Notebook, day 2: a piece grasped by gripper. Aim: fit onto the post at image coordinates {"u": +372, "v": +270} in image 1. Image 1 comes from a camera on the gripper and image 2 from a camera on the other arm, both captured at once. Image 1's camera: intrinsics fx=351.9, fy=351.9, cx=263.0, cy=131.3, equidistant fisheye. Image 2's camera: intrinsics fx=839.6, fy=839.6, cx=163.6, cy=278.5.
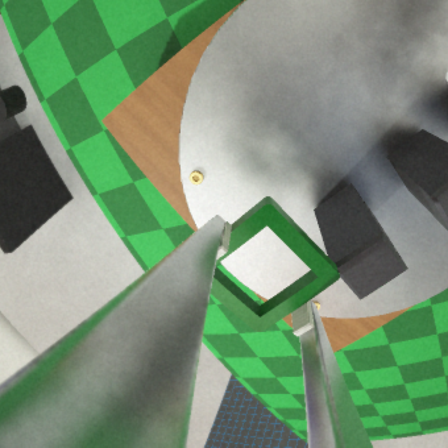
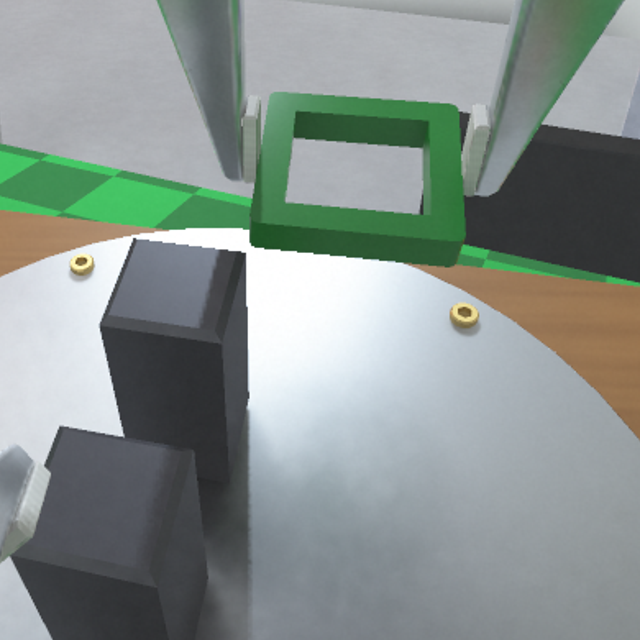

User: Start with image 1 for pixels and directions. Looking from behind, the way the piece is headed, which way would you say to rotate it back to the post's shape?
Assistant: Clockwise.
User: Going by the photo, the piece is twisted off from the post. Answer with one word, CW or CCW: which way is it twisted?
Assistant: CCW
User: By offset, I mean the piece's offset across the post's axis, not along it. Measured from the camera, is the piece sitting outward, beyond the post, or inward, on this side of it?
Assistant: Inward
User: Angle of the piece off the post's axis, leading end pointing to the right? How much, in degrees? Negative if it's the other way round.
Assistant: -1
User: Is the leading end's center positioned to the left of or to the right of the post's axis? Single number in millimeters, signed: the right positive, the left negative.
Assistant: -34.1
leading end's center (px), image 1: (263, 264)
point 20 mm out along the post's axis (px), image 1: (389, 307)
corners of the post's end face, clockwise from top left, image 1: (336, 268), (381, 238), (404, 270), (362, 298)
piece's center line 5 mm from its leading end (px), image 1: (263, 272)
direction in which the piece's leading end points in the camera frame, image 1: [-0.01, -0.17, 0.99]
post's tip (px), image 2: (174, 282)
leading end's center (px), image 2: (354, 187)
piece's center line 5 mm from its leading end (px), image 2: (358, 166)
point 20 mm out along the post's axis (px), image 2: (164, 193)
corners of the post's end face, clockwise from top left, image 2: (137, 238), (236, 251), (214, 330), (108, 314)
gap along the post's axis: 2.4 mm
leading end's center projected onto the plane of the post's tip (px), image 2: (353, 197)
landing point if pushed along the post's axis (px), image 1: (263, 260)
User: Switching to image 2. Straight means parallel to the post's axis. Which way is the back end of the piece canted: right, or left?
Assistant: It's canted right.
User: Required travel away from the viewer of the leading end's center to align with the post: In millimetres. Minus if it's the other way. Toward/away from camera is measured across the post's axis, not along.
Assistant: -21.0
